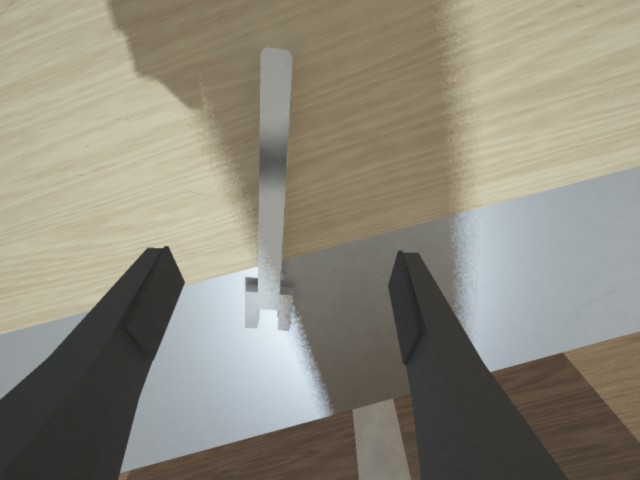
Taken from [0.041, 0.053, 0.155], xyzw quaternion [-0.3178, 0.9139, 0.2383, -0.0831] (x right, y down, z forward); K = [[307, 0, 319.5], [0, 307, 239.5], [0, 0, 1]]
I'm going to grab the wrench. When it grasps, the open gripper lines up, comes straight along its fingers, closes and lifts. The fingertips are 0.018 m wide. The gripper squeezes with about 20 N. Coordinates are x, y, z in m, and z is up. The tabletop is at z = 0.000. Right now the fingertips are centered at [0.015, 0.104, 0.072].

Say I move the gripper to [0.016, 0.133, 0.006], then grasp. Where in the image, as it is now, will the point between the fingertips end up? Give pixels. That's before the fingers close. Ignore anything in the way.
[265, 233]

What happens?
It's held firmly, and lifts cleanly.
